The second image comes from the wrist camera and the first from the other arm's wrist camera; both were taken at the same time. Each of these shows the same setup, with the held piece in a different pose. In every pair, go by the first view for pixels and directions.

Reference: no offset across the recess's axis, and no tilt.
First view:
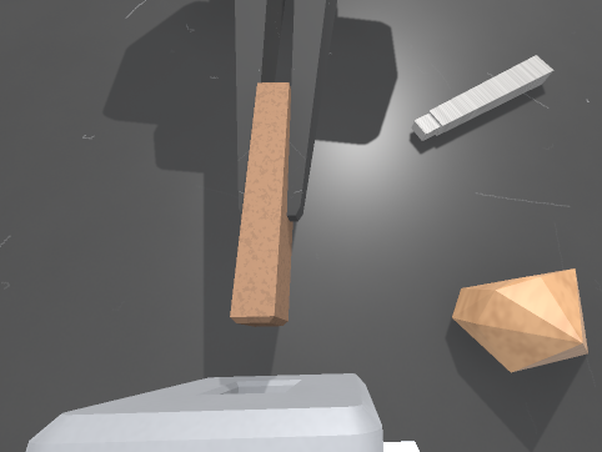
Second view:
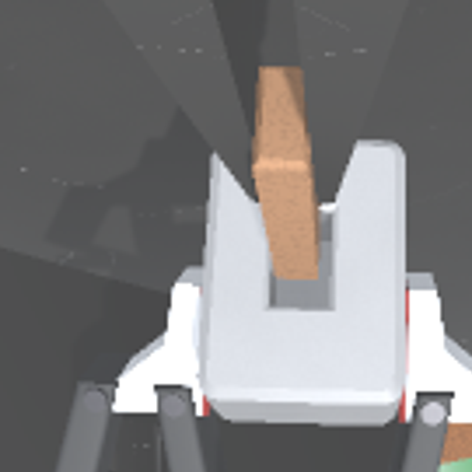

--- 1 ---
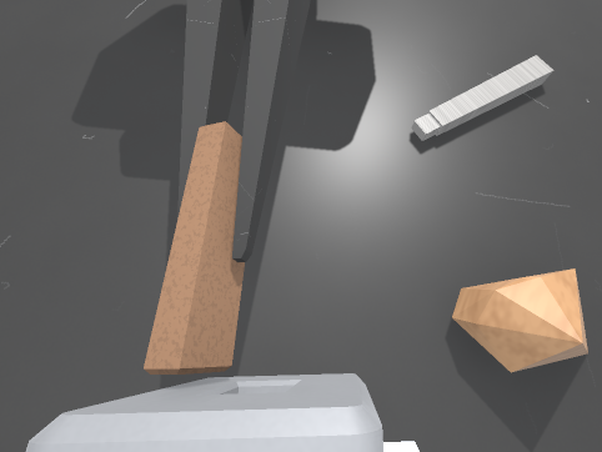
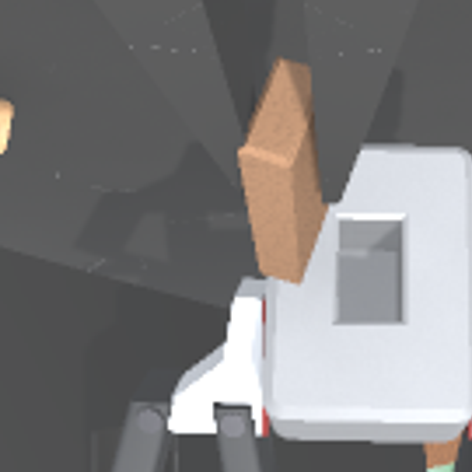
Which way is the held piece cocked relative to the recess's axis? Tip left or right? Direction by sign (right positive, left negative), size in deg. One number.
-1
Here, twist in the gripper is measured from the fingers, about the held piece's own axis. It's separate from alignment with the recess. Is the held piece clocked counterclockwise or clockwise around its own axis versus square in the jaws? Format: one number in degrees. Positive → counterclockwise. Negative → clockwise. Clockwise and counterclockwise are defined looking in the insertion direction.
-17
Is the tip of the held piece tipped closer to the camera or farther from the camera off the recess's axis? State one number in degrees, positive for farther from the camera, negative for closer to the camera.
-1
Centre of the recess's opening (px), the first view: (256,386)
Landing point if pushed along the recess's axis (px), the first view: (188,385)
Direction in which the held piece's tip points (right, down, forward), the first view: [0.01, 0.88, -0.47]
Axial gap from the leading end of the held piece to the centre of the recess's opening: 1.9 mm

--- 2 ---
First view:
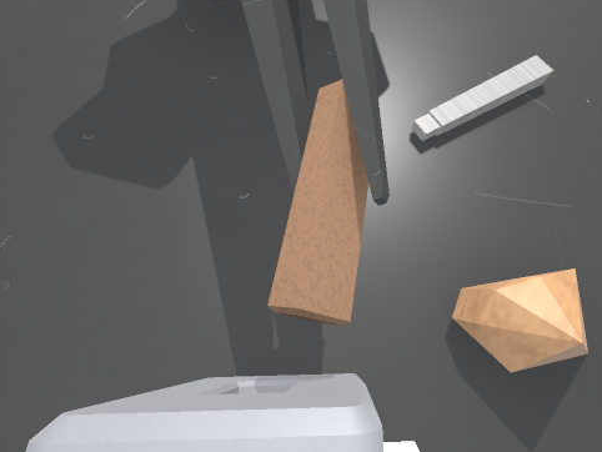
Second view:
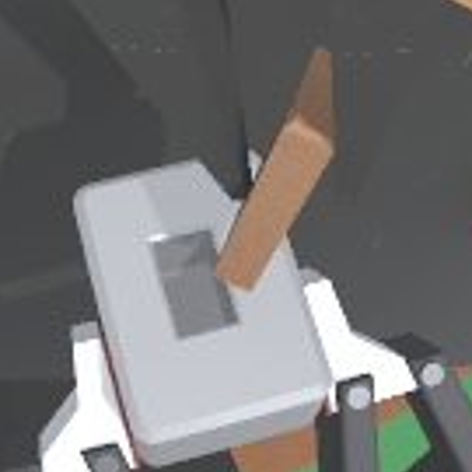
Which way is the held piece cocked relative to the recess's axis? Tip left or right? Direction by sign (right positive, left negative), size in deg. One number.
-10
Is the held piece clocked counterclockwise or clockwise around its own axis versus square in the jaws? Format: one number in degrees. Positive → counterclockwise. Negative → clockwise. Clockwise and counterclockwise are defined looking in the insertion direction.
-16
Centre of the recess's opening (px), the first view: (256,386)
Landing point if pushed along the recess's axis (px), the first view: (308,384)
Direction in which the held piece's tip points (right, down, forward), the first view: [-0.15, 0.88, -0.46]
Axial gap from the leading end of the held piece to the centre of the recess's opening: 9.9 mm

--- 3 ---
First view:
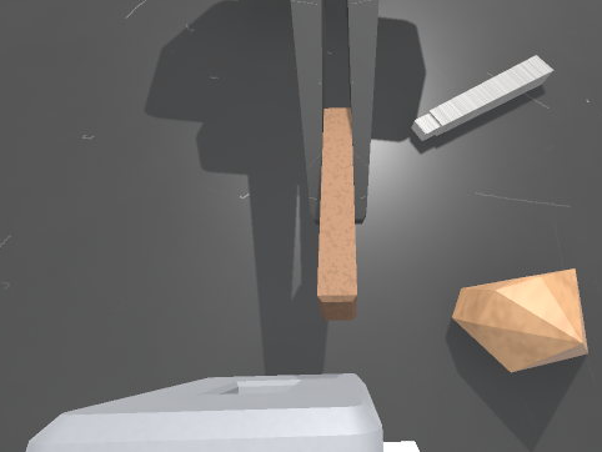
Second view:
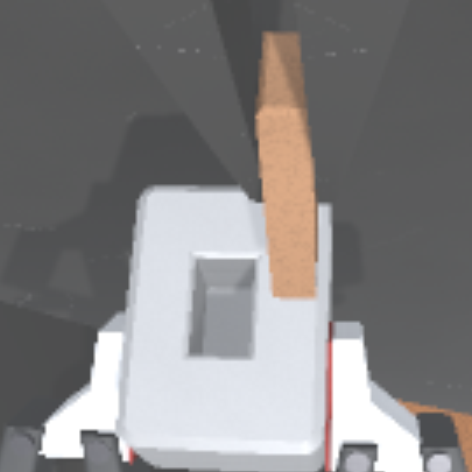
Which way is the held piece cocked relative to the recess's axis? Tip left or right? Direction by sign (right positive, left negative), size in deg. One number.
-2
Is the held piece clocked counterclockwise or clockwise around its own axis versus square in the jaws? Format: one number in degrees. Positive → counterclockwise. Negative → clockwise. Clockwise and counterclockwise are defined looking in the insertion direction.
0
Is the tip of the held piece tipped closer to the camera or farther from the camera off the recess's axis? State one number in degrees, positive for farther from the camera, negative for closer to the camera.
-10
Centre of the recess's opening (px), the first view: (256,386)
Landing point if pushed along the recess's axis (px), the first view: (339,381)
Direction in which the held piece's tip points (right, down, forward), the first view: [0.01, 0.79, -0.61]
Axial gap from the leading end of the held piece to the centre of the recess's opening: 11.4 mm

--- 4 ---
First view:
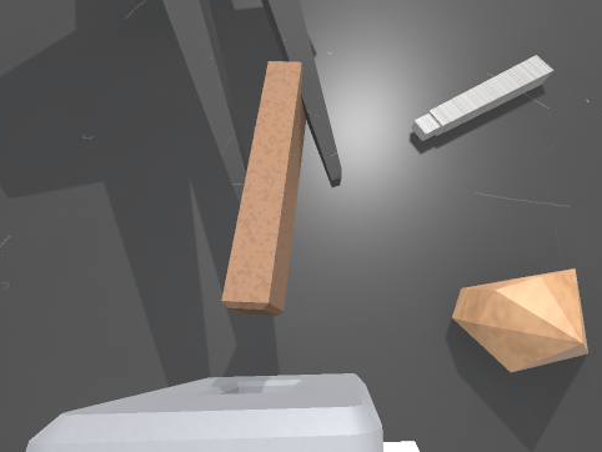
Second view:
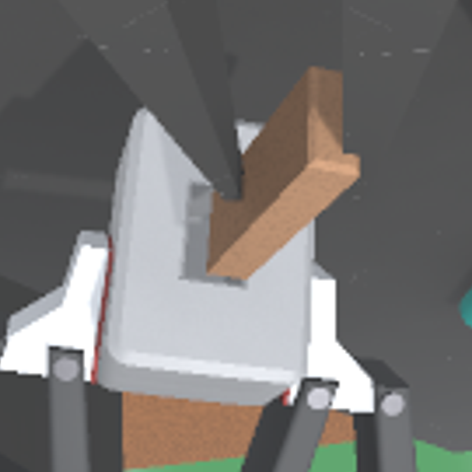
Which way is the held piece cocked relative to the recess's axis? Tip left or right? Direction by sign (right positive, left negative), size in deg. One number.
-4
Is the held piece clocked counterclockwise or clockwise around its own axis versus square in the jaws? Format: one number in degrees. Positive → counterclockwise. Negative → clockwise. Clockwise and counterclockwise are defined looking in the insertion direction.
0
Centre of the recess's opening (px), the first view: (256,386)
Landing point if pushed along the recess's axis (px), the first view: (248,389)
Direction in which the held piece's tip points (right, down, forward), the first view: [-0.04, 0.89, -0.45]
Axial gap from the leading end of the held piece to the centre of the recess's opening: 11.0 mm
